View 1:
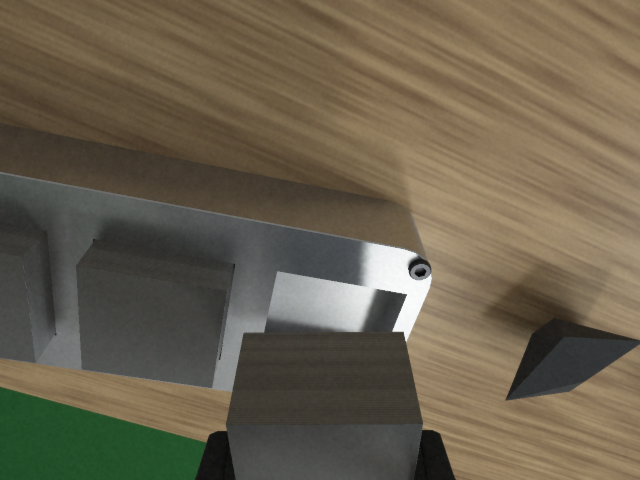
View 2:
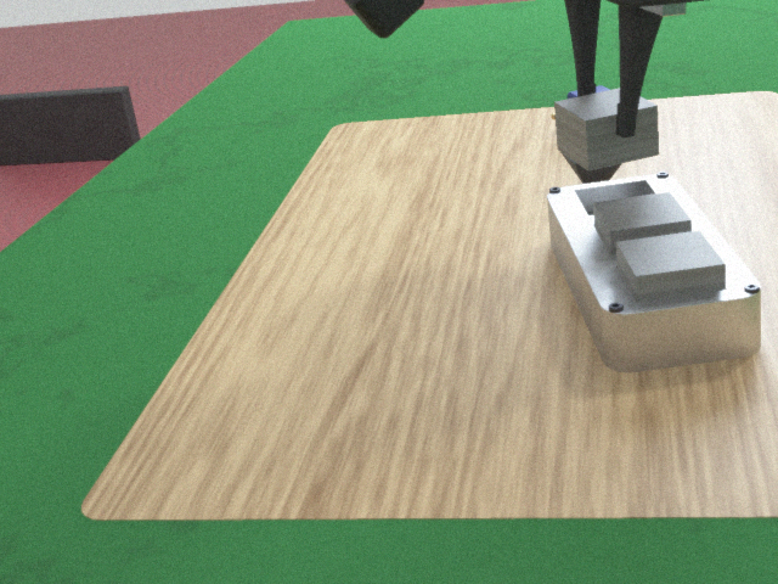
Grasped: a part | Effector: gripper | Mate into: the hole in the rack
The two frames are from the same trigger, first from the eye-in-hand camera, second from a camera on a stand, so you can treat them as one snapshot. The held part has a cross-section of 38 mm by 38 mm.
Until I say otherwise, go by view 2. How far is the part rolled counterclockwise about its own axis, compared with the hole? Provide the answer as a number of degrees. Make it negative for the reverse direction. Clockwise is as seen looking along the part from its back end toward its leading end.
13
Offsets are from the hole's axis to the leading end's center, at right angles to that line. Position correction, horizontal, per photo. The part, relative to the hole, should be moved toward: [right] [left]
Right
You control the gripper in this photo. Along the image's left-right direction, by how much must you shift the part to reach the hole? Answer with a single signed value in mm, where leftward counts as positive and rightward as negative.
-4.1 mm
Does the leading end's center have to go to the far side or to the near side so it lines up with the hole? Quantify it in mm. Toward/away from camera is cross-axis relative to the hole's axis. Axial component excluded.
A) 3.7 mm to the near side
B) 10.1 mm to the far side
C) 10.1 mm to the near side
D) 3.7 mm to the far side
D
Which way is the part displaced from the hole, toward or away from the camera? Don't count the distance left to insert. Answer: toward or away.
toward
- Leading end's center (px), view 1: x=324, y=386
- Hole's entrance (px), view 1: x=328, y=331
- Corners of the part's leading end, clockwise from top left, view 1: x=243, y=332, x=403, y=331, x=392, y=432, x=256, y=433
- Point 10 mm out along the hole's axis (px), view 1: x=328, y=355
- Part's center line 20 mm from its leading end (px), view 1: x=324, y=457
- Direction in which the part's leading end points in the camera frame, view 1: [0.00, -0.53, 0.85]
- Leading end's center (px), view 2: x=607, y=152
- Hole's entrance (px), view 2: x=617, y=197
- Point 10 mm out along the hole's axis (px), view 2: x=616, y=179
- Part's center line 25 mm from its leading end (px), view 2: x=604, y=104
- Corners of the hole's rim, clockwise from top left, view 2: x=573, y=189, x=645, y=179, x=664, y=205, x=588, y=216
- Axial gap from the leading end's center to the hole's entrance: 26.1 mm
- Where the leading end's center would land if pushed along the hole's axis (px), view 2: x=609, y=200
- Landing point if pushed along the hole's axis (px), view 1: x=322, y=318
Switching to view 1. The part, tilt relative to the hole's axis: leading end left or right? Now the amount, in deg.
0°
